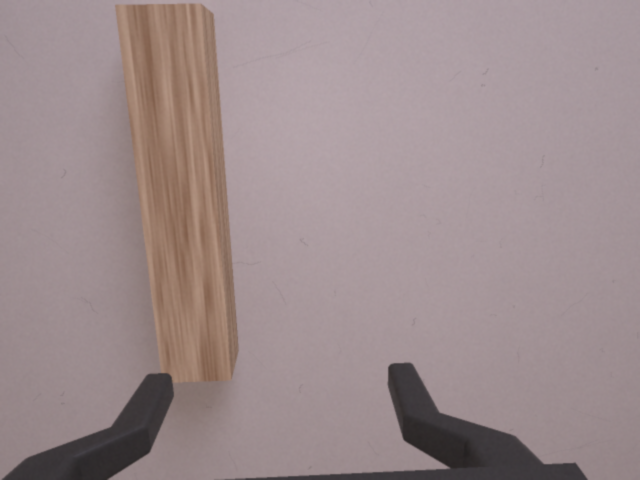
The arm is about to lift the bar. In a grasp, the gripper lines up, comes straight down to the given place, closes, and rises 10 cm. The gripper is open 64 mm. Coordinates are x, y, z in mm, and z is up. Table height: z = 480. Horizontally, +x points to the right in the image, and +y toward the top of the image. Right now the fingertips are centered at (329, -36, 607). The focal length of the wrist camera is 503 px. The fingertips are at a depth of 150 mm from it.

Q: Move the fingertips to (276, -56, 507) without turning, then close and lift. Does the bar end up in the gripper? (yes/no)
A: yes

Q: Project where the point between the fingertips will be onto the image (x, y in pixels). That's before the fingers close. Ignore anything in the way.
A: (183, 306)
